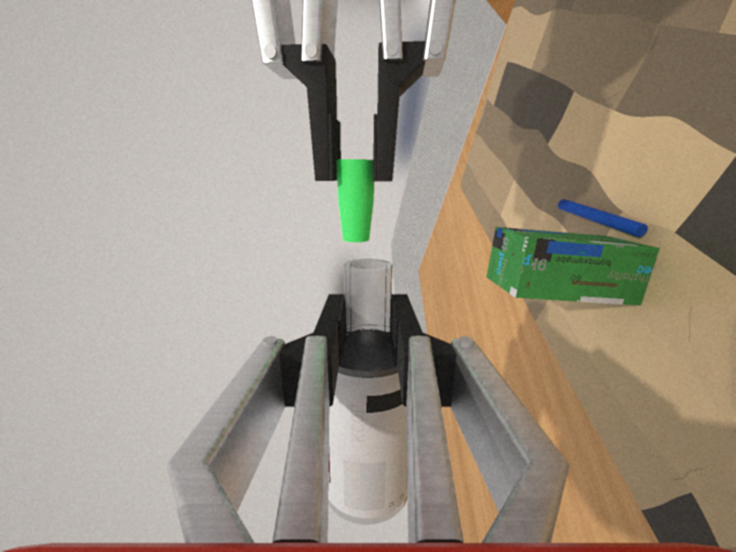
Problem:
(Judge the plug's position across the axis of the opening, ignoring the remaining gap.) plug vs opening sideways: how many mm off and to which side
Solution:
5.4 mm, left

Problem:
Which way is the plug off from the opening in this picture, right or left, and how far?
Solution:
Left, 5.4 mm

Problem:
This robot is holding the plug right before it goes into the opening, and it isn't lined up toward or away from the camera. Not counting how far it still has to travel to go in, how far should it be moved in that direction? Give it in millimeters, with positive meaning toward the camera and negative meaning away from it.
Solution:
+9.5 mm
